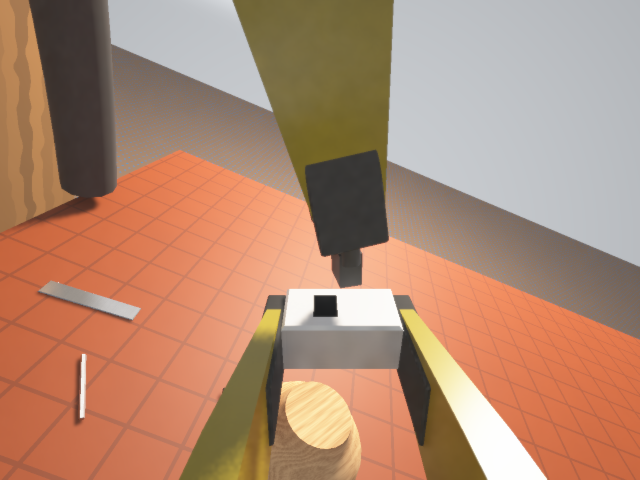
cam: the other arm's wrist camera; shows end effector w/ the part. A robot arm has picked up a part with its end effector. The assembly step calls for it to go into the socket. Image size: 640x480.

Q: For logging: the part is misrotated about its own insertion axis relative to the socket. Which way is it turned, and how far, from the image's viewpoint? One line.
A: counterclockwise 12 degrees
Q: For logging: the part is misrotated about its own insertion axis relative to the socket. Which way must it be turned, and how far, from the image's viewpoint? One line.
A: clockwise 12 degrees
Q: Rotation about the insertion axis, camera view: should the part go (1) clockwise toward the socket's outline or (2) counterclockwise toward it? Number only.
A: 1
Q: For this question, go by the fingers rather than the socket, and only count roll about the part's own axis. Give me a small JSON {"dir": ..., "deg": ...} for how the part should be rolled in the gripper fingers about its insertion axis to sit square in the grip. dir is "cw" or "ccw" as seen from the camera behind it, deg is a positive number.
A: {"dir": "cw", "deg": 4}
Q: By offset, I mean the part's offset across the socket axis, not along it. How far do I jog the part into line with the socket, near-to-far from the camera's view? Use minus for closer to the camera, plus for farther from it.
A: -4.4 mm
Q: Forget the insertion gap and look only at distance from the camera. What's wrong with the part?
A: Too far from the camera.
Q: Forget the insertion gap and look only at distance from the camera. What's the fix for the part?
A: Move it toward the camera.
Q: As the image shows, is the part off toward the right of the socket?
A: Yes
